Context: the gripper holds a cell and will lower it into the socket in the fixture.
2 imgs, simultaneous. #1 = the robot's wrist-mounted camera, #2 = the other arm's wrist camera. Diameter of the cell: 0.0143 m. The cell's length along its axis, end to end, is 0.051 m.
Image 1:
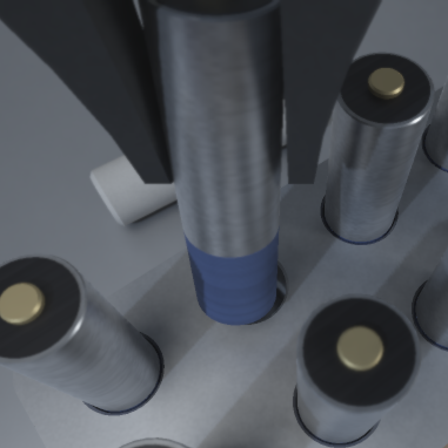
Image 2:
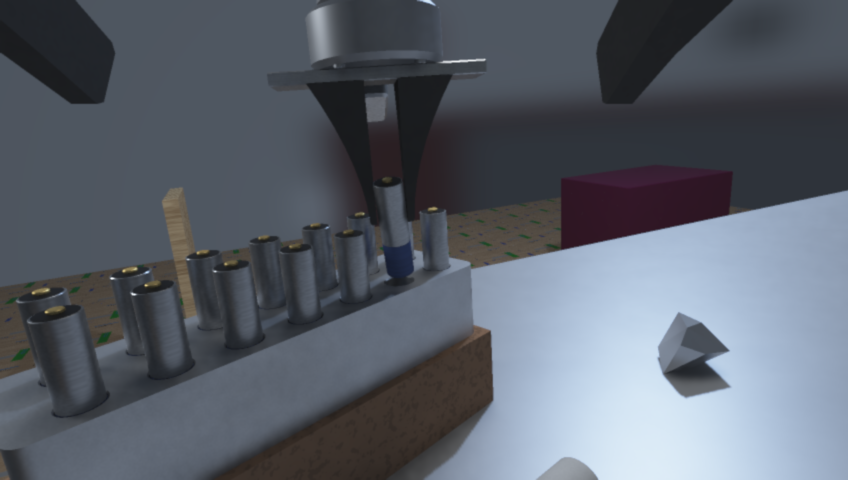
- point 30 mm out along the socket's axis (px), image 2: (394, 224)
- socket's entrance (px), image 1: (247, 285)

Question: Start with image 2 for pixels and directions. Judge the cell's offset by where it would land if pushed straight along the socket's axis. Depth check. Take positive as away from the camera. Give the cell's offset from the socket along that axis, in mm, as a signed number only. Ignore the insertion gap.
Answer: +3
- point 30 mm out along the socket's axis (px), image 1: (223, 192)
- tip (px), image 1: (236, 293)

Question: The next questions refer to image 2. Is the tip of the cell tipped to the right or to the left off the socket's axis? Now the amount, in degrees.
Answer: right, 3°

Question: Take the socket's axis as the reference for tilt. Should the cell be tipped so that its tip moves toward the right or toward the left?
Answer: Its tip should move toward the left.
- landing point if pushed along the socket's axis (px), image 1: (239, 301)
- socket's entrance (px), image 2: (399, 280)
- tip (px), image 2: (400, 271)
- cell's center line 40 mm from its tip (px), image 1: (220, 82)
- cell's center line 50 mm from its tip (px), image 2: (387, 181)
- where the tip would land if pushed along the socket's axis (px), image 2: (401, 278)

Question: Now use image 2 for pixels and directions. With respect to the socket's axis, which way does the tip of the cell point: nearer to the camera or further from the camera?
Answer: further

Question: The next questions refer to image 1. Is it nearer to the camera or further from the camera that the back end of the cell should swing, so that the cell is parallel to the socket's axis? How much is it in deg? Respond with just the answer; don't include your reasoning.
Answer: nearer, 11°

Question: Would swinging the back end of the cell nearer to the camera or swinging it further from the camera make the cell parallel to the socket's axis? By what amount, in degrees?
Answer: nearer, 11°

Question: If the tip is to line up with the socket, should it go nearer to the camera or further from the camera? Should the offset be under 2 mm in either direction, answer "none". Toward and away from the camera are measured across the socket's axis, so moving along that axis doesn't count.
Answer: further
